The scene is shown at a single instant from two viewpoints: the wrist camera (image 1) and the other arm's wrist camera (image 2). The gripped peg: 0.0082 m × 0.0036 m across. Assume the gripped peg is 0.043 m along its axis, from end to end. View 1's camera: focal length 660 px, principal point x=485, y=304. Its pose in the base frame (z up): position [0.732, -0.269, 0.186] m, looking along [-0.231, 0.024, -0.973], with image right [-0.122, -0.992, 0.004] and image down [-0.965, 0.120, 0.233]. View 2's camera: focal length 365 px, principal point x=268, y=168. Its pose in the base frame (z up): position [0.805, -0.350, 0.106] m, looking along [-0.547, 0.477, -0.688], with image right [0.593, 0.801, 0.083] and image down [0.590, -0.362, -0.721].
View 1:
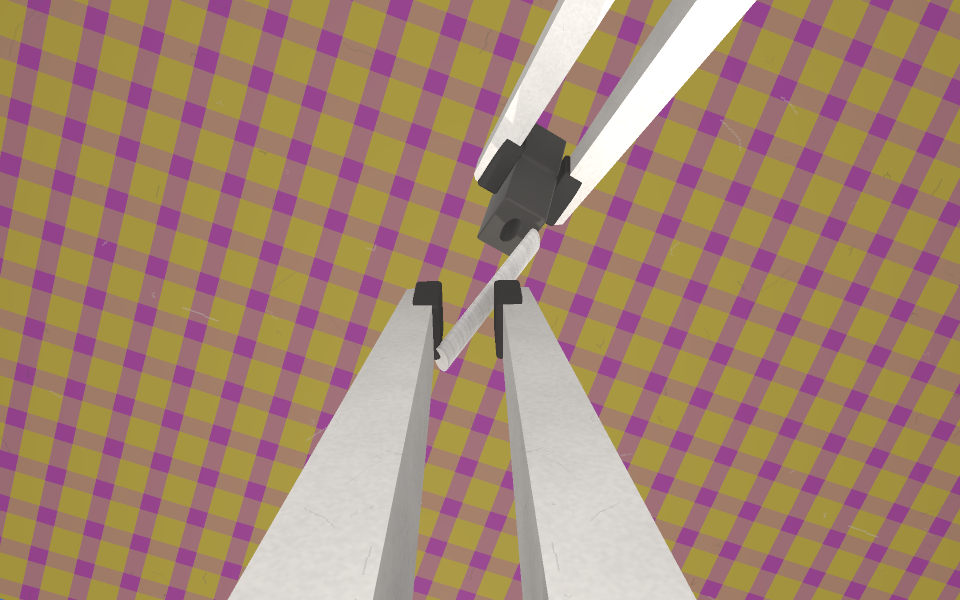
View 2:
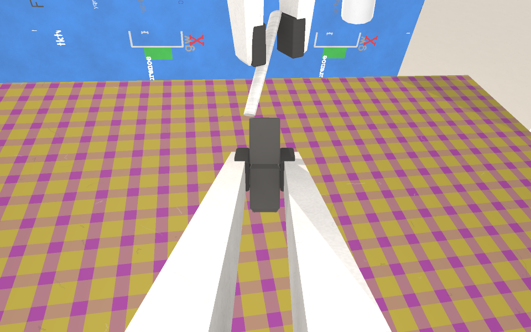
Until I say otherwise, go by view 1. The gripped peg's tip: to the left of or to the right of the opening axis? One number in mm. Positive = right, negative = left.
6.4
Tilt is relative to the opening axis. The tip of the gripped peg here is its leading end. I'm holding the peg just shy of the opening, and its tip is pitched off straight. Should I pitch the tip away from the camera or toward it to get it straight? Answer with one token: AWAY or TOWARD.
AWAY
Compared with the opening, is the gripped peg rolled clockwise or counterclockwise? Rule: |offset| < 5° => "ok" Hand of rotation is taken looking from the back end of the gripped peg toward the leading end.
Counterclockwise
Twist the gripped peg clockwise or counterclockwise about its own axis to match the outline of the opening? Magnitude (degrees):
Clockwise, 27°
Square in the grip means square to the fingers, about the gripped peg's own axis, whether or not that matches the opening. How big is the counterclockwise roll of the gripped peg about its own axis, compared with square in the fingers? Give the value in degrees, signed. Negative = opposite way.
1
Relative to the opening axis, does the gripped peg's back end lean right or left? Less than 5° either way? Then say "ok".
Left
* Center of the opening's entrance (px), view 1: x=510, y=230
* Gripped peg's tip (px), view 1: x=533, y=240
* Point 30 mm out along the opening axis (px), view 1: x=483, y=316
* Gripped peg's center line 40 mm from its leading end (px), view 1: x=447, y=351
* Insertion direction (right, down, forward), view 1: [0.22, -0.71, 0.67]
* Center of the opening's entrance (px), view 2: x=264, y=117
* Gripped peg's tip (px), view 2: x=249, y=114
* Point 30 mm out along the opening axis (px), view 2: x=264, y=40
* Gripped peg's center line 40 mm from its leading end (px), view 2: x=274, y=19
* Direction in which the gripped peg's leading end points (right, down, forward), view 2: [-0.25, 0.97, -0.04]
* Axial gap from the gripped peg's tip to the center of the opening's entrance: 1.1 mm
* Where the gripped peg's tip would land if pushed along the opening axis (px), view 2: x=249, y=117
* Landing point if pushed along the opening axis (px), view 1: x=534, y=238
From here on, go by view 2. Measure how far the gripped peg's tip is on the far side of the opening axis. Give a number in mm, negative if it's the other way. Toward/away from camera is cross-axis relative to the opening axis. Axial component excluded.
-1.4
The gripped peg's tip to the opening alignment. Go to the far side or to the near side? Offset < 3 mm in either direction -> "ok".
ok
